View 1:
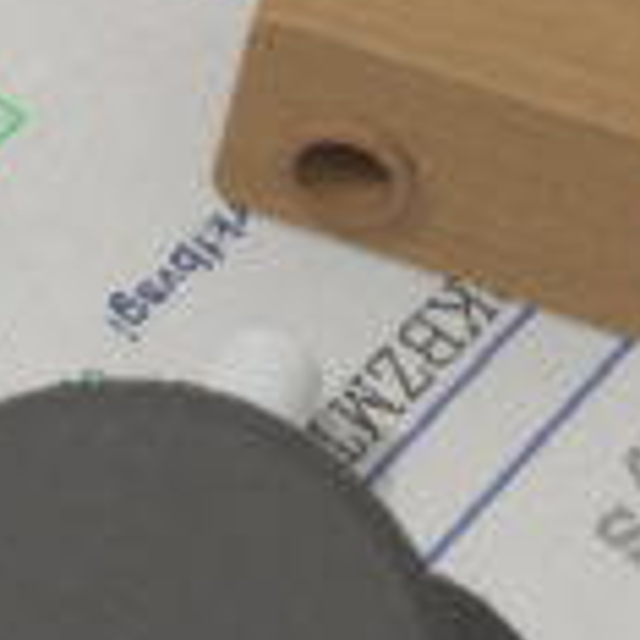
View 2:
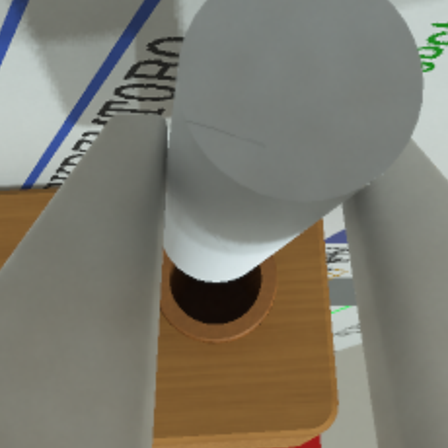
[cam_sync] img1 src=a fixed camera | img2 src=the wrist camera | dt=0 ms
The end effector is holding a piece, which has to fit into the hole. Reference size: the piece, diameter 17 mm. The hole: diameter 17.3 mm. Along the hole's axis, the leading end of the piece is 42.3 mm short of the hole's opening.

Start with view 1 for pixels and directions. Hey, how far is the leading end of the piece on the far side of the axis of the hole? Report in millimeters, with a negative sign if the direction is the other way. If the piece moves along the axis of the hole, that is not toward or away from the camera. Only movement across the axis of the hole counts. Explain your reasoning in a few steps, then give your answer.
Tip at (271, 370), hole at (343, 178)
Gap along the axis ≈ 42.3 mm
Pushed straight in, it lands at (342, 178)
Its miss has a component of 0.0 px farther from the camera
Scale that way ≈ 3.99 px/mm
Offset = 0.0 / 3.99 = 0.0 mm
Answer: 0.0
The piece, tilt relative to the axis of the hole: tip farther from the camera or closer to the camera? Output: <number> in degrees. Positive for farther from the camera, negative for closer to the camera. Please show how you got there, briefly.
Tip at (271, 370)
10 mm back along its center line: (251, 412)
If it were straight, that would be at (253, 418)
The difference has a component of 4.8 px closer to the camera
At about 3.86 px/mm, that's 4.8 / 3.86 = 1.2 mm
Its tail end leans asin(1.2 / 10) = 7° that way, so its tip points farther from the camera
Answer: 7
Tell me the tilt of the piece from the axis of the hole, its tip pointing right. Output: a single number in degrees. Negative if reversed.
4
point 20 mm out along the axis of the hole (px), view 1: (310, 267)
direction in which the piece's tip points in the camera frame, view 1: [0.44, -0.61, 0.66]
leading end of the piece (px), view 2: (215, 224)
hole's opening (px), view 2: (215, 278)
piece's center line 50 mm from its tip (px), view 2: (247, 171)
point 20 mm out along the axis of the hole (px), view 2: (215, 255)
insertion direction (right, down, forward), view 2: [-0.02, 0.32, 0.95]
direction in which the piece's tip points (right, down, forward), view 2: [-0.09, 0.20, 0.98]
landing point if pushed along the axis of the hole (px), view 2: (215, 278)
